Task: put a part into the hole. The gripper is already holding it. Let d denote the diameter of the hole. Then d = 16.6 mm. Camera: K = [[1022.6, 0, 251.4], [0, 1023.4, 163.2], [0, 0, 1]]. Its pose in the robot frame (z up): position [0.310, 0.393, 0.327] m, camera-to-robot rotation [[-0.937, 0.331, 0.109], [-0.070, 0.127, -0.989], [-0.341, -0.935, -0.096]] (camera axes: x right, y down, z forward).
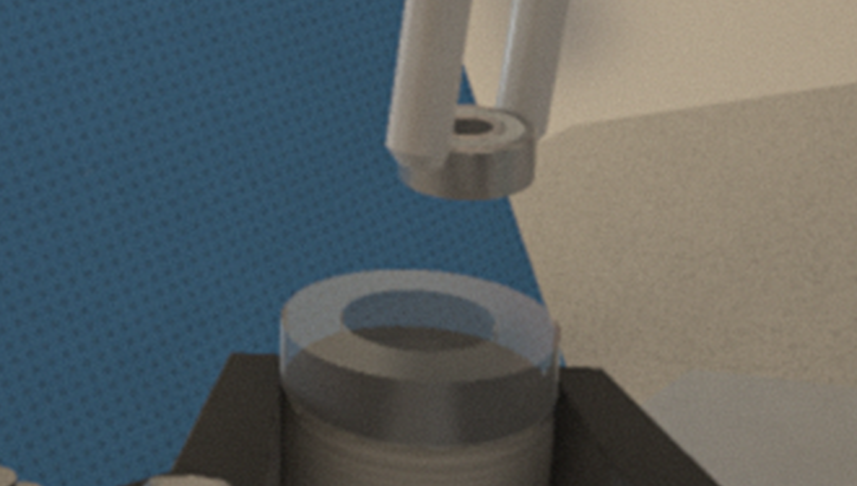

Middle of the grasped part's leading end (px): (465, 172)
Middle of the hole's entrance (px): (418, 318)
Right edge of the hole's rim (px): (497, 324)
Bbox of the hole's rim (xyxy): [340, 289, 497, 351]
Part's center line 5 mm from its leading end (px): (467, 134)
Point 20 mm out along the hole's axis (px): (425, 136)
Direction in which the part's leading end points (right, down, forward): [0.05, 0.92, 0.38]
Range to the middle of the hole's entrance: 11.2 cm
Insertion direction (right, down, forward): [0.00, 0.97, 0.25]
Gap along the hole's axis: 11.0 mm
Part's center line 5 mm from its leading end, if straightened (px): (467, 132)
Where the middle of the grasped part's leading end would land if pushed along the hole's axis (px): (461, 257)
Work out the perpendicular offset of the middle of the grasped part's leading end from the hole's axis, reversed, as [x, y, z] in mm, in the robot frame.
[7.4, 19.2, 0.1]
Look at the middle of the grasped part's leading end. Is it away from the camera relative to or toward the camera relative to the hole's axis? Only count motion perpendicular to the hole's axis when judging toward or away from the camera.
Away
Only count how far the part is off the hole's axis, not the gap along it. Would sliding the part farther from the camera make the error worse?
Yes
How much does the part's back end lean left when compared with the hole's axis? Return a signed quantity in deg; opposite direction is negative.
1
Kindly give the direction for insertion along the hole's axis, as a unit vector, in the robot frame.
[0.35, -0.13, -0.93]
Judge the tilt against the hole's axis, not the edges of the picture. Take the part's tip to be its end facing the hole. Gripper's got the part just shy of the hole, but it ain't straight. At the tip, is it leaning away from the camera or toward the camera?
Away
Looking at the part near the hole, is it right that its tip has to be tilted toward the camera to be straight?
Yes
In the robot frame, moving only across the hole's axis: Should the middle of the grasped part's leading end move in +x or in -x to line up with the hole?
+x
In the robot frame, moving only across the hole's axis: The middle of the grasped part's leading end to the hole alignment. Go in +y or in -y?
+y
